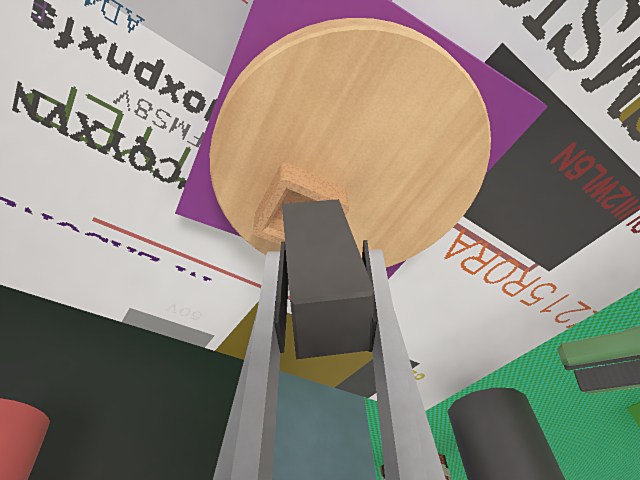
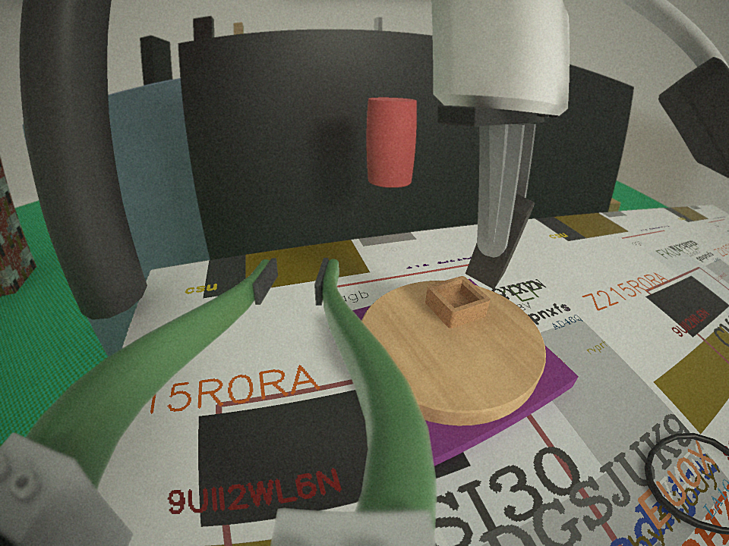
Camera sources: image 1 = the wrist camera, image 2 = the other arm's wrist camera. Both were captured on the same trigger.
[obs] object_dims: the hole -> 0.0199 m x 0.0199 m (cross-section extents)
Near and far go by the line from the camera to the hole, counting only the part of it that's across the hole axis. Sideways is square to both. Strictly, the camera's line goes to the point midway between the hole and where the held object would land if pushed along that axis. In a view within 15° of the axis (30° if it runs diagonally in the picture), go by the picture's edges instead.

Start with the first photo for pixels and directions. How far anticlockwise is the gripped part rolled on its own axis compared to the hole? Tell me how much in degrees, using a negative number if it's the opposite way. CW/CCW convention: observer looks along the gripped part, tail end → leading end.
29.7

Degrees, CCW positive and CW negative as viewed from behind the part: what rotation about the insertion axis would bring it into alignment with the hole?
-29.7°

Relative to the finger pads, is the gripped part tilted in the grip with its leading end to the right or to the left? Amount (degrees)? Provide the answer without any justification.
6.9 deg left

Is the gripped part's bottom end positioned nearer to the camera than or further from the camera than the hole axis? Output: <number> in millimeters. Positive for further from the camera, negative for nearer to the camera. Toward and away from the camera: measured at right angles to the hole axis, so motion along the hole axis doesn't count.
-15.0

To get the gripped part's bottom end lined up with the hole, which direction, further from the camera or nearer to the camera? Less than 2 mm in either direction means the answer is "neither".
Further

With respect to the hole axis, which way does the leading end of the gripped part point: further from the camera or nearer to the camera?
Further

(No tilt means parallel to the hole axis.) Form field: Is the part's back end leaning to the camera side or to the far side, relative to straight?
The back end leans 10.1° to the camera side.

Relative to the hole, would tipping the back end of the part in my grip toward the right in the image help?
No

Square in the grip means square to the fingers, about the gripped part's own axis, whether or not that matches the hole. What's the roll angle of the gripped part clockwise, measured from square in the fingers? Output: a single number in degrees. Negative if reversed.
-1.0

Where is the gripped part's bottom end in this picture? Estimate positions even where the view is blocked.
(311, 225)

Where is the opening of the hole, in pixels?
(300, 220)

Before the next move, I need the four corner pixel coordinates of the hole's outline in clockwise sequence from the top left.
(288, 193), (334, 211), (310, 245), (267, 229)

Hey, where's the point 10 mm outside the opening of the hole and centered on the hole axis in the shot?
(300, 237)

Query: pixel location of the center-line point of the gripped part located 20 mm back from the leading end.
(318, 258)

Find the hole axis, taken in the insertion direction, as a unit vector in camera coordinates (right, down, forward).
[-0.05, -0.66, 0.75]

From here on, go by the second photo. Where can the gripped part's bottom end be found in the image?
(485, 274)

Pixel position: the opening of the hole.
(458, 292)

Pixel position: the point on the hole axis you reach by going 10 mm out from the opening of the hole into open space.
(461, 279)

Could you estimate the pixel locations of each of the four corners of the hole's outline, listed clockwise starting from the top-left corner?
(436, 287), (462, 280), (480, 297), (455, 305)

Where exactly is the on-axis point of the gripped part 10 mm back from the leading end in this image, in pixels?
(490, 260)

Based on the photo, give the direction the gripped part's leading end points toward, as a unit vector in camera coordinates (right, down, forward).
[-0.10, 0.74, 0.66]

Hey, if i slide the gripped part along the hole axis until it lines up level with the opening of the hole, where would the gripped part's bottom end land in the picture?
(477, 304)

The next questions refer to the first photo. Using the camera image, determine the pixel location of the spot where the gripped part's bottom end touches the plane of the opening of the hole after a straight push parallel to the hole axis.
(309, 189)

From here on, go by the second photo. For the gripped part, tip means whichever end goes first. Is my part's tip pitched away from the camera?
Yes.

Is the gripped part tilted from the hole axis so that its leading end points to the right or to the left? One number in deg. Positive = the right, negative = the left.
-8.4

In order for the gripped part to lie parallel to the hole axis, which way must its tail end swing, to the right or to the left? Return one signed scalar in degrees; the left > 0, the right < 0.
8.4
